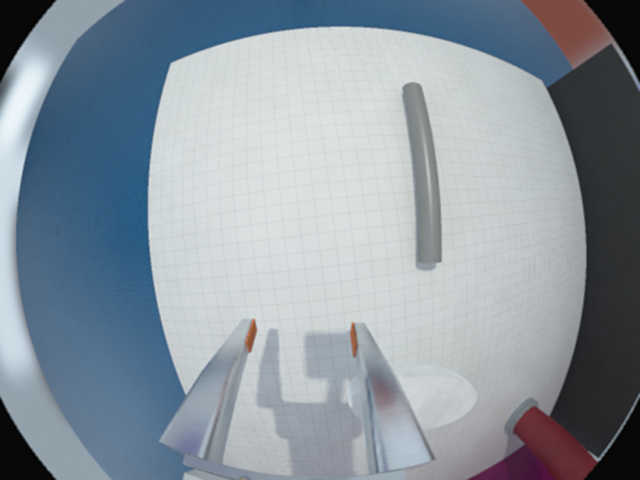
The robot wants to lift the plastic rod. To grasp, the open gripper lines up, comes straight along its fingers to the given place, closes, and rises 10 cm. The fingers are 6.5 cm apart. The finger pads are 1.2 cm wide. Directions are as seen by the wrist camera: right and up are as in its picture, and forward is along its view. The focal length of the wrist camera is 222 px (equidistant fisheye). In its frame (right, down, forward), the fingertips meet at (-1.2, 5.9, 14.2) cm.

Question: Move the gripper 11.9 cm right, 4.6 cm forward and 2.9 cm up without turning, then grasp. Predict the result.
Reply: The fingers miss it, and close on air.

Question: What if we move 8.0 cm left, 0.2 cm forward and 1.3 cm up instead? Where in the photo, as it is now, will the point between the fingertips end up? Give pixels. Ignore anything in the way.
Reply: (197, 300)

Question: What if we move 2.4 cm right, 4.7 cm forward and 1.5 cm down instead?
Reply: (333, 323)

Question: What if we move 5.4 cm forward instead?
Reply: (307, 304)

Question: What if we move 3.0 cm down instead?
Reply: (303, 364)
